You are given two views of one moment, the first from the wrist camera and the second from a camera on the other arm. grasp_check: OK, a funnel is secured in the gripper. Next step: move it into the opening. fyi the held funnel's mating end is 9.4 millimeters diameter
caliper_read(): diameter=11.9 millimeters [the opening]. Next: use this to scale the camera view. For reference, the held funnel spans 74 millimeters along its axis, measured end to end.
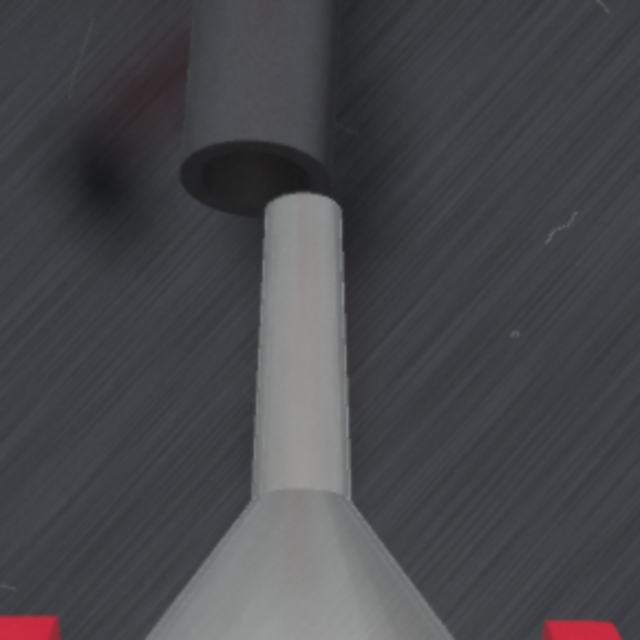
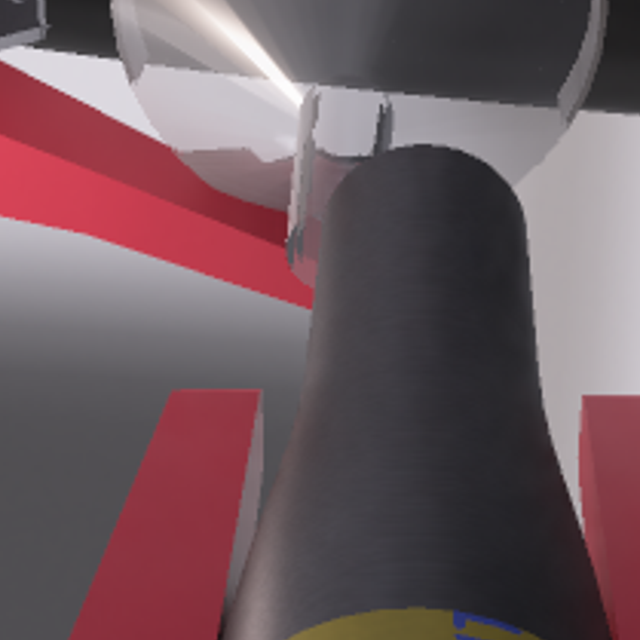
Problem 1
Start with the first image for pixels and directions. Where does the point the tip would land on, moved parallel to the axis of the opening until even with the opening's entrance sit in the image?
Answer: [307, 144]

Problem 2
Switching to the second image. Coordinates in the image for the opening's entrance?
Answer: [424, 237]

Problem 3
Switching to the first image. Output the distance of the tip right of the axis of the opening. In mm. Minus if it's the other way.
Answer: 5.1

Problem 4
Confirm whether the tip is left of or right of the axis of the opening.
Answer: Right

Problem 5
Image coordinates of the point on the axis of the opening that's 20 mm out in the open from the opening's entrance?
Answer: [243, 356]

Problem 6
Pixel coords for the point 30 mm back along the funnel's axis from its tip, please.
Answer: [301, 502]

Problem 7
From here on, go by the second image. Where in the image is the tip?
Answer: [330, 252]

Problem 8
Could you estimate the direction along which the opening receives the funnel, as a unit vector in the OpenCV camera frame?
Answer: [-0.02, 0.48, -0.88]

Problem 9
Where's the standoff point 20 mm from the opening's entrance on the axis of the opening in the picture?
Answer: [425, 131]

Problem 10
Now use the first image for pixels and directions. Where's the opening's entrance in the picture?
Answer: [255, 180]

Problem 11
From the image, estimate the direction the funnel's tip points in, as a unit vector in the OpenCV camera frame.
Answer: [0.01, -0.96, 0.26]

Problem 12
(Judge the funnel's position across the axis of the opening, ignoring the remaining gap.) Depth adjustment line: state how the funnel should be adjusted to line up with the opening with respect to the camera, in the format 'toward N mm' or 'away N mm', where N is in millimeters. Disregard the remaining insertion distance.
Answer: away 8.0 mm

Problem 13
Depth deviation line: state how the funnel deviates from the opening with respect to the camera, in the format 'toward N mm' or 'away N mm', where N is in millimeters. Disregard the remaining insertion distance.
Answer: toward 8.0 mm

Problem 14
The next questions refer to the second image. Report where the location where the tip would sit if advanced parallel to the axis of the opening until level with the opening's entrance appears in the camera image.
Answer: [326, 296]

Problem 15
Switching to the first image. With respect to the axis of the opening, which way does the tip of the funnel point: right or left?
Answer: Left

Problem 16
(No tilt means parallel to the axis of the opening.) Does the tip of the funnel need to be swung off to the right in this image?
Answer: Yes.

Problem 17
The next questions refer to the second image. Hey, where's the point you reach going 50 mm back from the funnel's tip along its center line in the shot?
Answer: [354, 51]

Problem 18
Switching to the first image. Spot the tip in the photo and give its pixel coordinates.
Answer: [303, 212]

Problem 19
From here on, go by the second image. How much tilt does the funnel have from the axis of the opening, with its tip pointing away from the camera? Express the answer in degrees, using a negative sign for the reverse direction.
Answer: -3

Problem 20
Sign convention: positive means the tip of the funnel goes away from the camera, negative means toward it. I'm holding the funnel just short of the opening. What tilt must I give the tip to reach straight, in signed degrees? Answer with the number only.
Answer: 3
